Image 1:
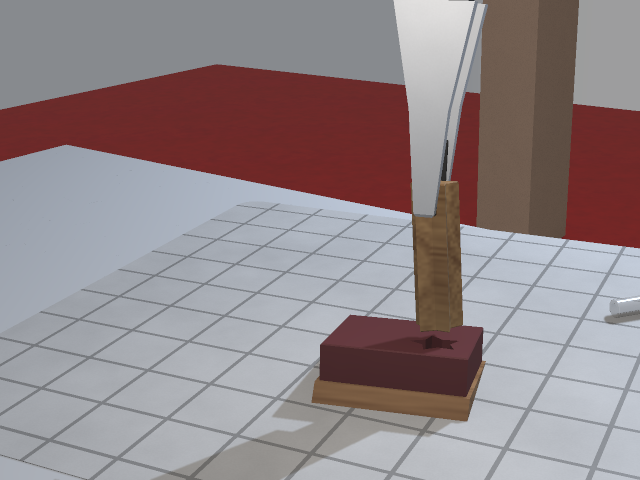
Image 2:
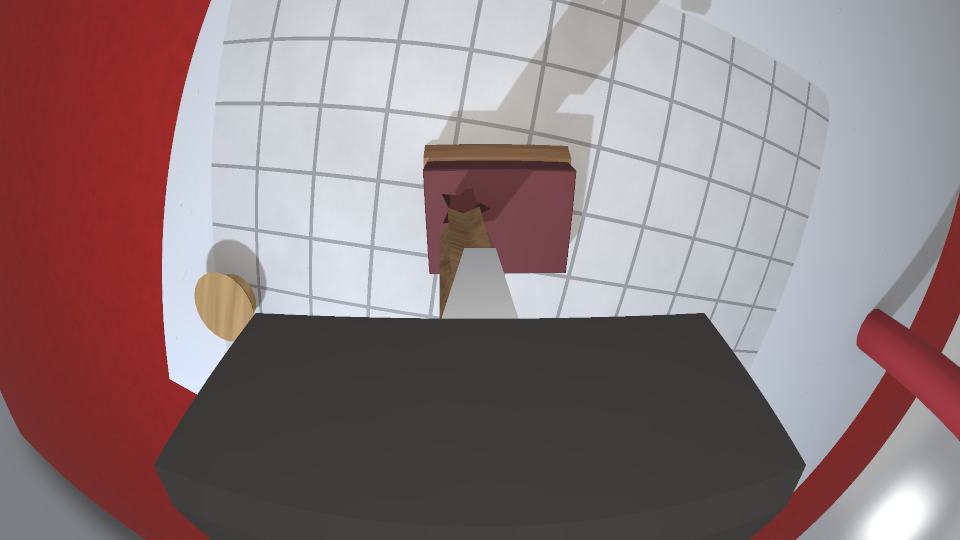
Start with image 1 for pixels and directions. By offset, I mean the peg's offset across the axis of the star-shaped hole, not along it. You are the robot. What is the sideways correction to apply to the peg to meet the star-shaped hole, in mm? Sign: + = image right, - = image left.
-1 mm

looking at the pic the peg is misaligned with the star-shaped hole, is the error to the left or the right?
to the right

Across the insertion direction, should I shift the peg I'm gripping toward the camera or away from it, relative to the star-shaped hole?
I should shift it toward the camera.

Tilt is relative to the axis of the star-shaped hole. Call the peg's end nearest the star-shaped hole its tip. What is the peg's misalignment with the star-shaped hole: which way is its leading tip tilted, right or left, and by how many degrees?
Right, 4 degrees
